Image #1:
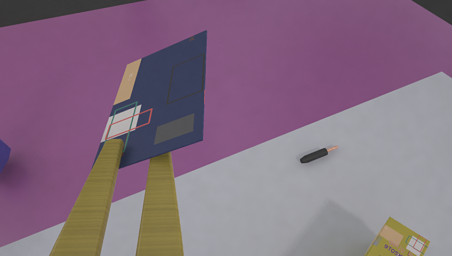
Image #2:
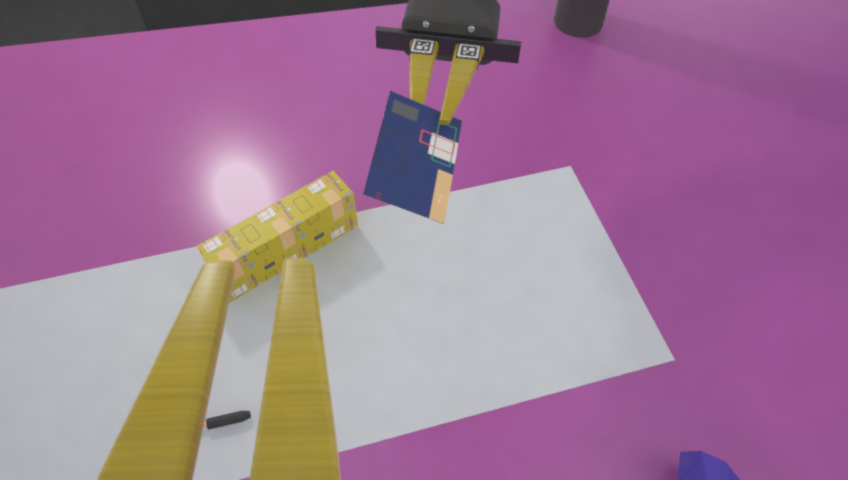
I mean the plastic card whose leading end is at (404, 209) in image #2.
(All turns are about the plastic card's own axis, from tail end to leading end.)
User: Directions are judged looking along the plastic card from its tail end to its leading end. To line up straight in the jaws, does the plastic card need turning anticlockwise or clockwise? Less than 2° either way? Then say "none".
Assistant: Clockwise
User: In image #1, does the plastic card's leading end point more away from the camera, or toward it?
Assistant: Away
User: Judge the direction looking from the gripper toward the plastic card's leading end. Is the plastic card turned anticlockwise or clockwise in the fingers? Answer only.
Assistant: Anticlockwise
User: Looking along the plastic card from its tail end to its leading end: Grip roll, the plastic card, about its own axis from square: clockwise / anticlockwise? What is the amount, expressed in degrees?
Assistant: Anticlockwise, 23°
